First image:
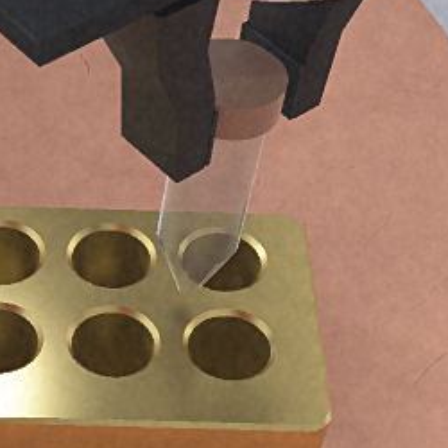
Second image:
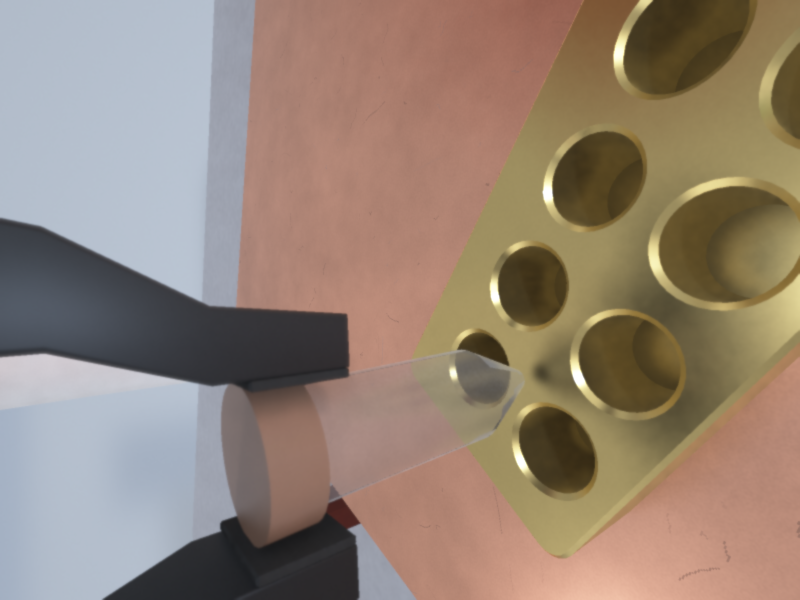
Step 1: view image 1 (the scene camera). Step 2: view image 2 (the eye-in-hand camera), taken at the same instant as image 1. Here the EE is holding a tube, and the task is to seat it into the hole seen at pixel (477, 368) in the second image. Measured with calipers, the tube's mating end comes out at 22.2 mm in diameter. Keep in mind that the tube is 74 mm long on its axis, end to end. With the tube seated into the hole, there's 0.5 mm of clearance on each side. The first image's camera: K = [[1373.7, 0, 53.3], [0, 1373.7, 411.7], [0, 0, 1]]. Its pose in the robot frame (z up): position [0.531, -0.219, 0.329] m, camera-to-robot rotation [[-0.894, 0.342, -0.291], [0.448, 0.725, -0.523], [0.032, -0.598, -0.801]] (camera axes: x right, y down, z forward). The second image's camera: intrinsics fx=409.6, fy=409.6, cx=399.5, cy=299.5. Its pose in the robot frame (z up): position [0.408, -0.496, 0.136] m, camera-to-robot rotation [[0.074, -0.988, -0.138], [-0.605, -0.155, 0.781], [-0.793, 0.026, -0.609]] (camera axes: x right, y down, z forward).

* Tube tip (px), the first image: (187, 287)
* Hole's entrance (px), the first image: (229, 344)
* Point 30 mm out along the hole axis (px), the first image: (245, 270)
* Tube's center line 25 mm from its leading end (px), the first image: (200, 222)
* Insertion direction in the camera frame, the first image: [-0.03, 0.60, 0.80]
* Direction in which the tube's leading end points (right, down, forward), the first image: [-0.07, 0.62, 0.78]
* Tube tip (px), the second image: (516, 379)
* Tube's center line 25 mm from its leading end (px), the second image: (452, 398)
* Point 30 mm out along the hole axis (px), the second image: (404, 382)
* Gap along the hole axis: 5.8 mm
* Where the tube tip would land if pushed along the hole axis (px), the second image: (528, 376)
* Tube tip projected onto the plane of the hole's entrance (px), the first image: (185, 300)
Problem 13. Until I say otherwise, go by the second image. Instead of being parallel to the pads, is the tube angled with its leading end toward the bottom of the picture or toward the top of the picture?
Up
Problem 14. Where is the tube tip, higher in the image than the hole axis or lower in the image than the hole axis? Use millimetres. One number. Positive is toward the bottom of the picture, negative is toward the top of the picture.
5.4
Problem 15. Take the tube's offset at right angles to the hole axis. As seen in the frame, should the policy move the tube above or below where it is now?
Above
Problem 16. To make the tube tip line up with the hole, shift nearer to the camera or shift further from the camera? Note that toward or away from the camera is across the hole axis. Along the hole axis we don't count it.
Further
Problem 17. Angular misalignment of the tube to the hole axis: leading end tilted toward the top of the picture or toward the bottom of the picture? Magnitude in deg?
2° up
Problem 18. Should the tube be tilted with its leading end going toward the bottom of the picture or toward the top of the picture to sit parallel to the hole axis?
Down
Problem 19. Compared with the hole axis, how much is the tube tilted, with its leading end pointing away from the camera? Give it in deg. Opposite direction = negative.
-1
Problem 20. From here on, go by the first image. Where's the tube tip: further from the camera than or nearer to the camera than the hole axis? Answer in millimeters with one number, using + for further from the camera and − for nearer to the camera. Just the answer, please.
12.9
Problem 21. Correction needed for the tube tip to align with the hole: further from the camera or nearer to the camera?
Nearer
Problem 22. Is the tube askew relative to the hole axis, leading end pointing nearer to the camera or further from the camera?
Nearer
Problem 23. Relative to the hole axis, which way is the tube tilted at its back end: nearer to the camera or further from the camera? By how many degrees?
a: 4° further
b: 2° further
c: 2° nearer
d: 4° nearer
b
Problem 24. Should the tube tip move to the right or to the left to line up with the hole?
Right
